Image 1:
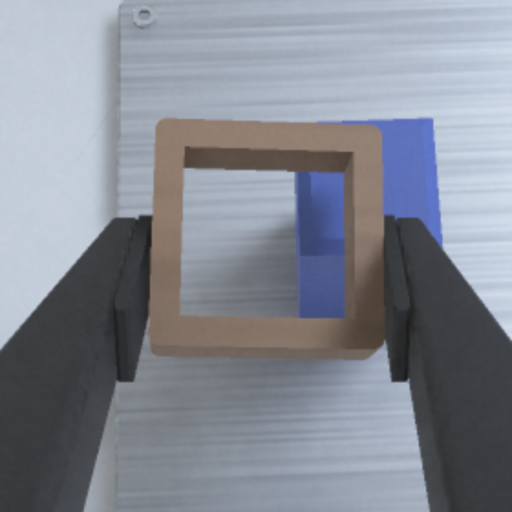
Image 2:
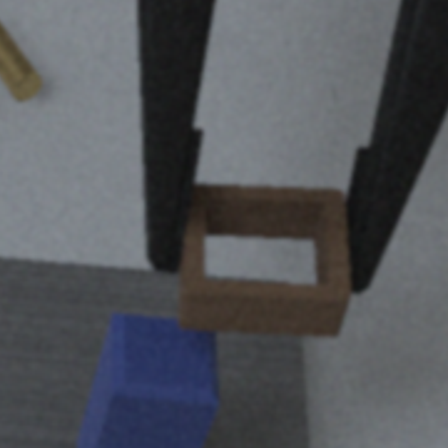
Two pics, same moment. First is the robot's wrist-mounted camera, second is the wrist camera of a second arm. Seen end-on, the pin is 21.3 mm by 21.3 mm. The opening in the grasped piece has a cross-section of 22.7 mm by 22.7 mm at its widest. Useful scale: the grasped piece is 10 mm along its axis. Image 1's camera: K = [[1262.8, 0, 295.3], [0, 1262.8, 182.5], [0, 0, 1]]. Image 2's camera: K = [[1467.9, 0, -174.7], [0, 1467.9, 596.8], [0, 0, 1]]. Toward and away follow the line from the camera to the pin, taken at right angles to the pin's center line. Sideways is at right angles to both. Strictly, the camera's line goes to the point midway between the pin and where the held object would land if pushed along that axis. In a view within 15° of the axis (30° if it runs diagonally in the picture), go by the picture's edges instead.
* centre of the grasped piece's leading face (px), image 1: [263, 248]
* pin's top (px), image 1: [368, 181]
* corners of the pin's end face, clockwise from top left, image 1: [308, 129], [422, 125], [430, 234], [313, 239]
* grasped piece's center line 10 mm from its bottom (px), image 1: [268, 231]
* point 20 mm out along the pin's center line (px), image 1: [376, 133]
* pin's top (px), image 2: [167, 351]
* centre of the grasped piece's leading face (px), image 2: [256, 278]
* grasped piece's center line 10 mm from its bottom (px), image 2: [265, 240]
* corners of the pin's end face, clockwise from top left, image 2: [124, 314], [209, 322], [211, 389], [123, 381]
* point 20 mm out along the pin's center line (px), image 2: [189, 283]
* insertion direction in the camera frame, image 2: [-0.01, 0.50, 0.87]
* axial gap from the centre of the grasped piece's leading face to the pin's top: 0.0097 m
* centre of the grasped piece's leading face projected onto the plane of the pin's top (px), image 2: [244, 310]
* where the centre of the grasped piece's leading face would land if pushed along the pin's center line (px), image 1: [264, 266]
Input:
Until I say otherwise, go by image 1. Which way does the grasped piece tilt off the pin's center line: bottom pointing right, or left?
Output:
left
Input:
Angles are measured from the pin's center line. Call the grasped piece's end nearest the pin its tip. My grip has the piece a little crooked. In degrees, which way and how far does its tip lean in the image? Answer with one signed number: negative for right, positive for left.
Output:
5.7°
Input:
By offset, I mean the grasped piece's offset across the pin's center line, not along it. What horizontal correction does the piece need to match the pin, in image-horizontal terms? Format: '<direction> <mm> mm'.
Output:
right 14.6 mm
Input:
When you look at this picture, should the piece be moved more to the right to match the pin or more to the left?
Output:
right
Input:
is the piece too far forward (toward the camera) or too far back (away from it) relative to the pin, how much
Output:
too far forward, 14.1 mm
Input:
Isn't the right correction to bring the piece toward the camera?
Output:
No
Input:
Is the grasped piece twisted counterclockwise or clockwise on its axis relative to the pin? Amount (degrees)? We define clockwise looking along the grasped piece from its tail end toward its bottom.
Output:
2.2° clockwise
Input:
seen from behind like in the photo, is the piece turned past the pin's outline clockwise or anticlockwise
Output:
clockwise
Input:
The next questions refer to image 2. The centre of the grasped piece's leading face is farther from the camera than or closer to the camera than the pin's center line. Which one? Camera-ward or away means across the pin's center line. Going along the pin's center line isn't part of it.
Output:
farther
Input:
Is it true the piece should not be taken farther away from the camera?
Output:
Yes
